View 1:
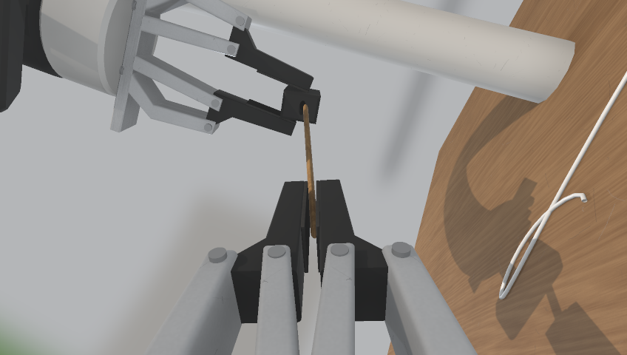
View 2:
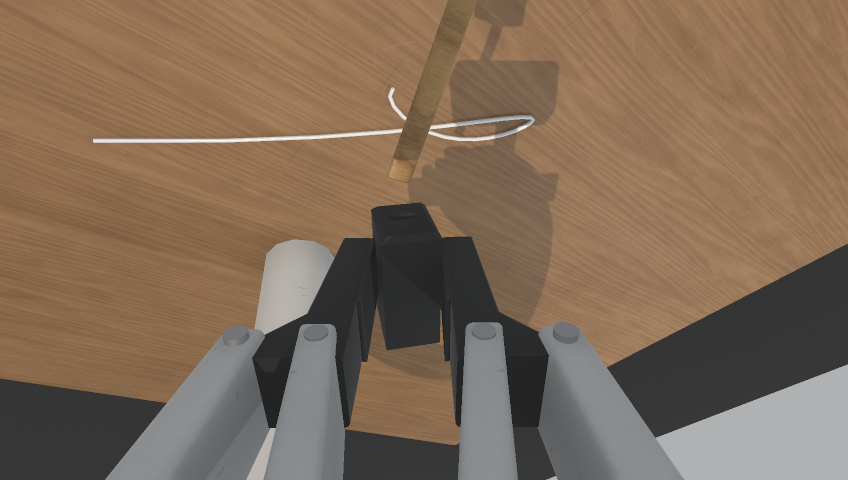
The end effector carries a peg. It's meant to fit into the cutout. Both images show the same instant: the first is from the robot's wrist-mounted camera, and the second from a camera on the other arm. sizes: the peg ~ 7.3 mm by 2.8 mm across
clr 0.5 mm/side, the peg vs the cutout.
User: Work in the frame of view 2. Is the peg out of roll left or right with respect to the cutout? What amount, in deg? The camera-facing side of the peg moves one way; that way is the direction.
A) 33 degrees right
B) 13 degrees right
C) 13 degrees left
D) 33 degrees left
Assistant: B
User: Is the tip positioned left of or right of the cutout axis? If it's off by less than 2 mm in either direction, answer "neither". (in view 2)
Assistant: neither
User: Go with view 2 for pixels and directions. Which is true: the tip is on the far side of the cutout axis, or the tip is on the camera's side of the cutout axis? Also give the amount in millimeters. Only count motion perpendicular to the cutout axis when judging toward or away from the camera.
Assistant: 1.9 mm to the far side
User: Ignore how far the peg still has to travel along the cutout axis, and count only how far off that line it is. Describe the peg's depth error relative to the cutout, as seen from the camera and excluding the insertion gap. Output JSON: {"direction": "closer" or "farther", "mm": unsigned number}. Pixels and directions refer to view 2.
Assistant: {"direction": "farther", "mm": 1.9}
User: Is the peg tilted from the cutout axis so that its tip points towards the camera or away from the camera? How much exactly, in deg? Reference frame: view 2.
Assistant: 12 degrees towards
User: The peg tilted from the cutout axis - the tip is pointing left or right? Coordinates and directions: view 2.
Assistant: left
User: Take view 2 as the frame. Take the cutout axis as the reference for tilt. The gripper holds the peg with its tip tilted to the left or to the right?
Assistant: The tip is tilted to the left.
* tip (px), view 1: [305, 109]
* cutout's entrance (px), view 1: [302, 107]
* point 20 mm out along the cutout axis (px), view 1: [300, 113]
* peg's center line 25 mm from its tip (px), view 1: [307, 137]
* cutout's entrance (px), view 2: [403, 216]
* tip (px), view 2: [397, 180]
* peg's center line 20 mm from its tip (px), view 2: [424, 106]
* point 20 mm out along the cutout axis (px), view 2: [401, 145]
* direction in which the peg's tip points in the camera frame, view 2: [-0.35, 0.89, 0.29]
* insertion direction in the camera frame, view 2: [0.01, 0.86, 0.51]
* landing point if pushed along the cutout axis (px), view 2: [398, 213]
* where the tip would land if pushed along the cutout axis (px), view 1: [306, 106]
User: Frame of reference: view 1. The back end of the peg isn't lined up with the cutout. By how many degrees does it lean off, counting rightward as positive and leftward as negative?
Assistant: +3°
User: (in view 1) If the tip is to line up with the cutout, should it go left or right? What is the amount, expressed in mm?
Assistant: 2.2 mm left
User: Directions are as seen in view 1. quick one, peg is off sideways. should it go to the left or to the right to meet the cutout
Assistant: to the left
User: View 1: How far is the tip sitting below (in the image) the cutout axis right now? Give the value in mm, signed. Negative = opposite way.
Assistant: -0.5
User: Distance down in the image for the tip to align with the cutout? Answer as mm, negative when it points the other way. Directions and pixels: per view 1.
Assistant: 0.5
